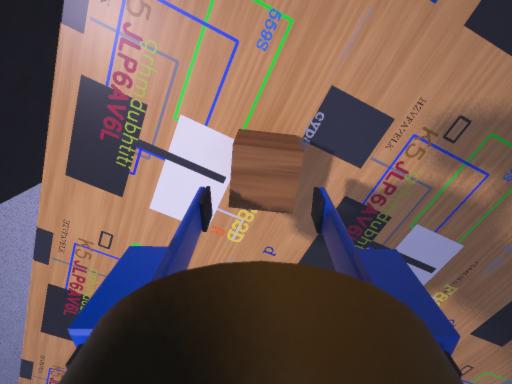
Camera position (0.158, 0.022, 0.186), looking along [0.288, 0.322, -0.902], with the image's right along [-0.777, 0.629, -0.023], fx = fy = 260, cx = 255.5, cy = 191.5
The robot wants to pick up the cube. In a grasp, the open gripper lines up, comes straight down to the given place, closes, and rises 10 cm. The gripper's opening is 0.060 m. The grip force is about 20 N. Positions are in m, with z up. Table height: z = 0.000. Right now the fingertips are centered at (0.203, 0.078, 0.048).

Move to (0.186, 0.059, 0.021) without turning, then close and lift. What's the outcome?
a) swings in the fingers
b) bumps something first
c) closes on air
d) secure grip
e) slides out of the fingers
d
